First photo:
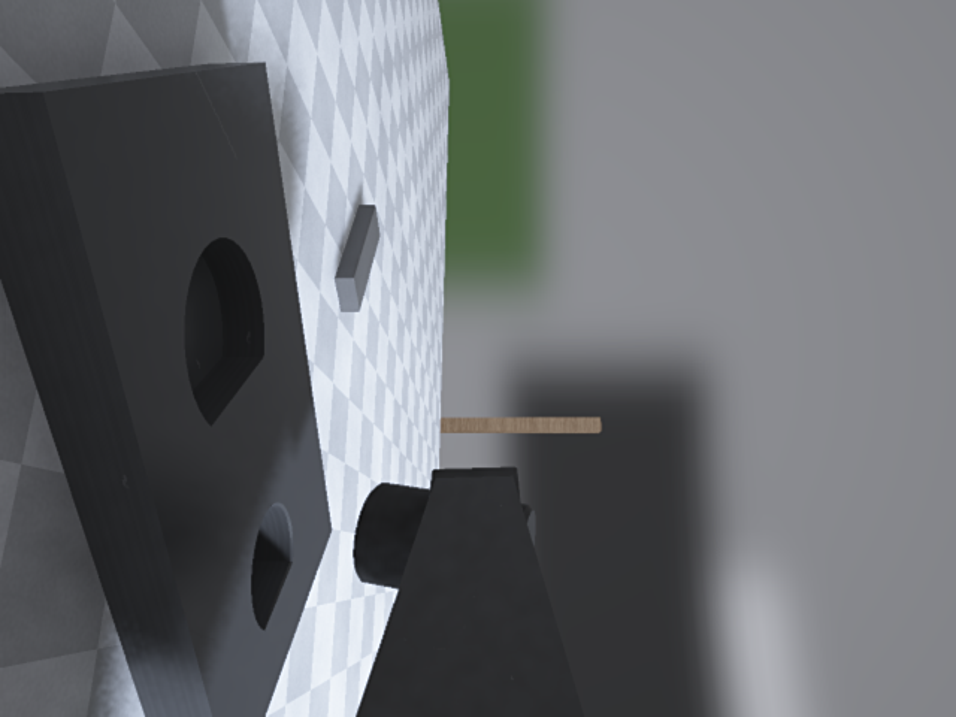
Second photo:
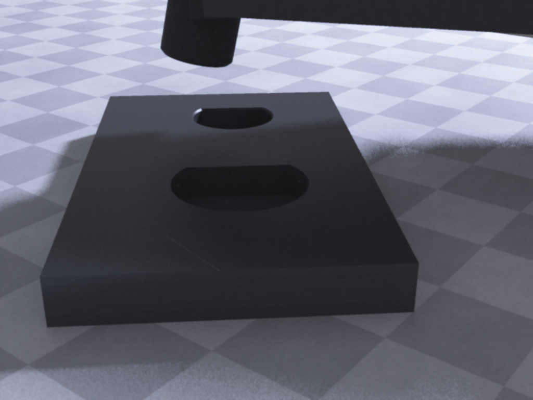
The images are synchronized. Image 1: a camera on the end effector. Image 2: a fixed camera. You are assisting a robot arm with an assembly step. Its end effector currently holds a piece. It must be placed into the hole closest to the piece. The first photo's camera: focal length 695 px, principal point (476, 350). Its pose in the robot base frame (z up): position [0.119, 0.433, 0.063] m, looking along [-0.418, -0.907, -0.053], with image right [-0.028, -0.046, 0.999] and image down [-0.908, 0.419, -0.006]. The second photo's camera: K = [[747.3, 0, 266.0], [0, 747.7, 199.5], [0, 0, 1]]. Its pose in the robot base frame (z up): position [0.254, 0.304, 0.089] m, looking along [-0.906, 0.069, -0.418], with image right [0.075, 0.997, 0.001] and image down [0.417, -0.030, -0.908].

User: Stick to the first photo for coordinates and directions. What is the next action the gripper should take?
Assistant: Tilt the piece's back end 9° up in the image and 8° away from the camera, pivoting on its leading end. Shift the piece 7.9 mm down in the image and 8.7 mm towards the camera. Then slide it straight in.
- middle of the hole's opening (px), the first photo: (274, 565)
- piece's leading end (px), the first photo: (371, 531)
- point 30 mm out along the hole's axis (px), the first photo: (403, 566)
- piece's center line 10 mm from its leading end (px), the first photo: (410, 538)
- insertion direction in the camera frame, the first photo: [-1.00, 0.01, 0.05]
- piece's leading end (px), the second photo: (196, 57)
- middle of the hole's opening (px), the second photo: (232, 115)
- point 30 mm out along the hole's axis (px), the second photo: (231, 27)
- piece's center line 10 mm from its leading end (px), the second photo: (201, 27)
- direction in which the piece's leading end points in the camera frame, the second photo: [-0.21, 0.90, 0.38]
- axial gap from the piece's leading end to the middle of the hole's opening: 20.4 mm
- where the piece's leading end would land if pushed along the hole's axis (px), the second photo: (198, 116)
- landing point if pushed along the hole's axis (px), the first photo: (288, 530)
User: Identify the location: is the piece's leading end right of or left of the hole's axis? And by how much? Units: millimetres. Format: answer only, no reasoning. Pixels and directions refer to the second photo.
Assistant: 11.7 mm left
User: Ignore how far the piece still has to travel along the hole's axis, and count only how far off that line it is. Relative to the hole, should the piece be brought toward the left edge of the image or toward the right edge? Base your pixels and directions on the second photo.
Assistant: It should be brought toward the right edge.
